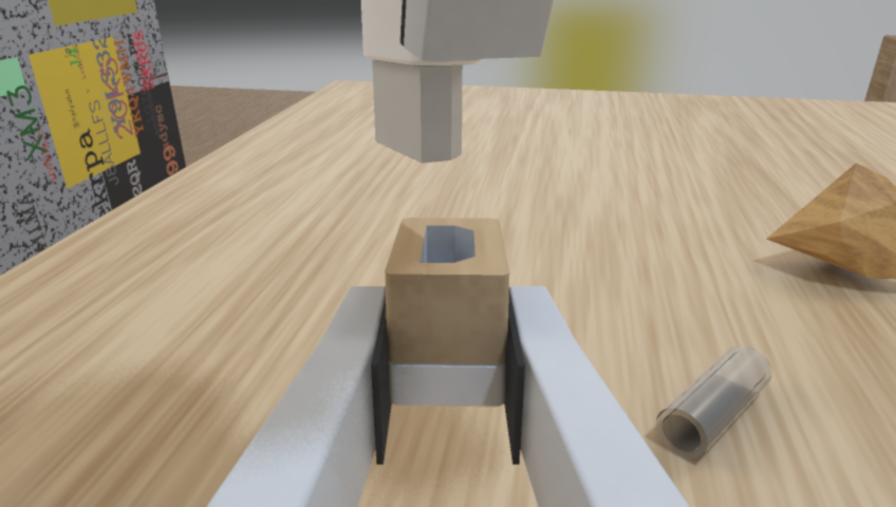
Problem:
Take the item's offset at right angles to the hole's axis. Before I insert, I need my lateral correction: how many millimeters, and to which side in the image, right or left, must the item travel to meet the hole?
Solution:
5.1 mm, right
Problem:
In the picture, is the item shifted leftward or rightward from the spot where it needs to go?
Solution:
It's shifted leftward.
